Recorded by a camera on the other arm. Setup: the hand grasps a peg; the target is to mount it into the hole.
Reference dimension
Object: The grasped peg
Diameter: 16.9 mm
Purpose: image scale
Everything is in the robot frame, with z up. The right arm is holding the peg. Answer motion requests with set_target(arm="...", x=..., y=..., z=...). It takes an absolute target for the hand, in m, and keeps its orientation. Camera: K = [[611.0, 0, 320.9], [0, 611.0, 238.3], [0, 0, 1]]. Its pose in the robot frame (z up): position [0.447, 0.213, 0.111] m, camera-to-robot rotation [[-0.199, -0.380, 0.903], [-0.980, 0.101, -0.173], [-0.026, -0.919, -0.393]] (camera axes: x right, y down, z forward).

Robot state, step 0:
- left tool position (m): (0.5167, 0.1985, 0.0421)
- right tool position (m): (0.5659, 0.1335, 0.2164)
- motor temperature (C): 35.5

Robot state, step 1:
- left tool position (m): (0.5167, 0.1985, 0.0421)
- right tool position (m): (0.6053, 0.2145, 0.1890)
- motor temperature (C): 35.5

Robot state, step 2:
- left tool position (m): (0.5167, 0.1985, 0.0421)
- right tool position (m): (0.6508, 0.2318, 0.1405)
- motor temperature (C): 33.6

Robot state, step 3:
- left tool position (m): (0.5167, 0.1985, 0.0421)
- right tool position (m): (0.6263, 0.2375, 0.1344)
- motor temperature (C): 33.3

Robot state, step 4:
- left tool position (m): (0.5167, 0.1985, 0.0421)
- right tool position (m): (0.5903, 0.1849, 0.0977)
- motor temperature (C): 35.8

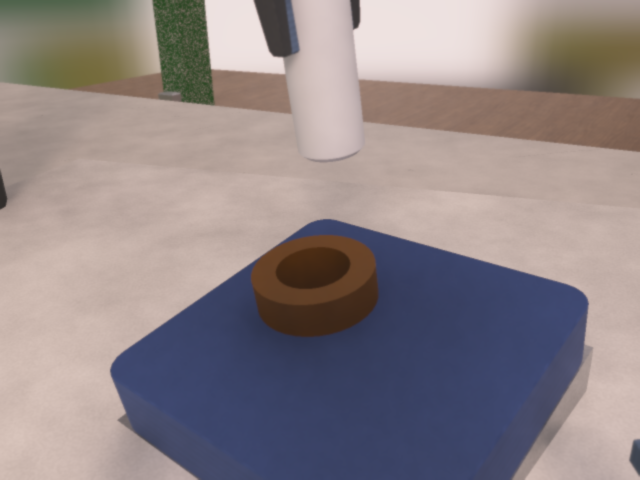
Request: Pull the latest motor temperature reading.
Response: 35.8 C
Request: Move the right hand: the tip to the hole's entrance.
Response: set_target(arm="right", x=0.5938, y=0.1902, z=0.0643)
